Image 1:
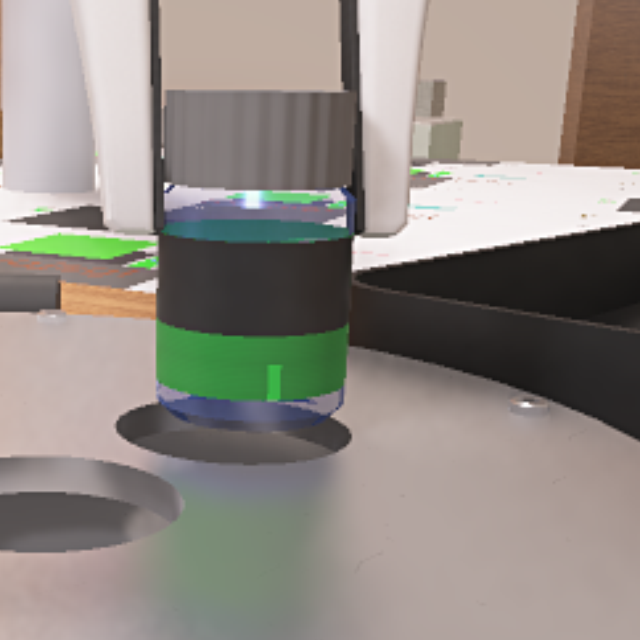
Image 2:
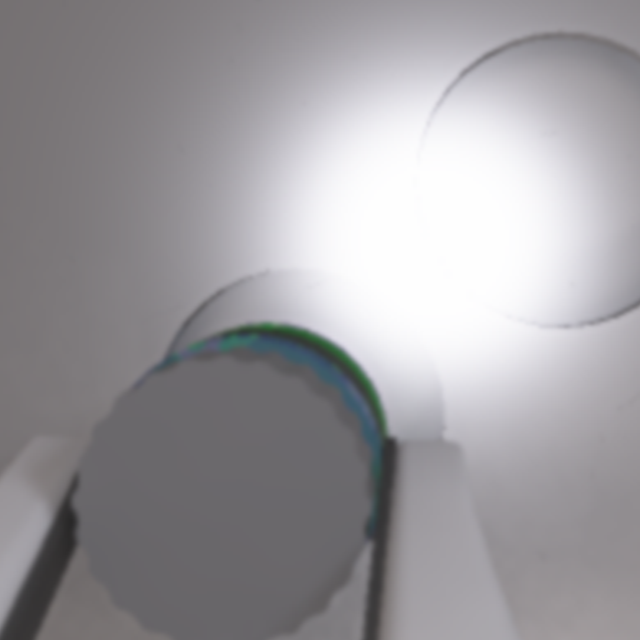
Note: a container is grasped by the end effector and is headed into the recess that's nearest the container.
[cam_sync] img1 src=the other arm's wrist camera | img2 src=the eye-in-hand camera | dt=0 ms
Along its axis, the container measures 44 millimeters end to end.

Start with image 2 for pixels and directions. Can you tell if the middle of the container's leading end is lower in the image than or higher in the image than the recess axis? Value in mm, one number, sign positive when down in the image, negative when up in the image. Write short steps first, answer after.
Leading end at (270,439), recess at (298,414)
Gap along the axis ≈ 1.9 mm
Pushed straight in, it lands at (272,437)
Its miss has a component of 23.3 px down in the image
Scale that way ≈ 8.77 px/mm
Offset = 23.3 / 8.77 = 2.7 mm
Answer: 2.7
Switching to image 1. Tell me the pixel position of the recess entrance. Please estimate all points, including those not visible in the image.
(232,428)
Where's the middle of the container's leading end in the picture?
(248,410)
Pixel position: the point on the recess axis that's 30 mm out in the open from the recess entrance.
(243,213)
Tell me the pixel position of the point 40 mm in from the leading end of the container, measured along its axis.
(259,121)
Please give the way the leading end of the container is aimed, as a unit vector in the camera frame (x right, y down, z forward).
[-0.01, 0.96, 0.28]
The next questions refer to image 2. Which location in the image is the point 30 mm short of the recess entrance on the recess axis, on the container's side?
(269,445)
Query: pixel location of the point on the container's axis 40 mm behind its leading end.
(227,497)
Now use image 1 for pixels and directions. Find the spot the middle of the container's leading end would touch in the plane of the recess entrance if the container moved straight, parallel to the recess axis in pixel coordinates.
(248,422)
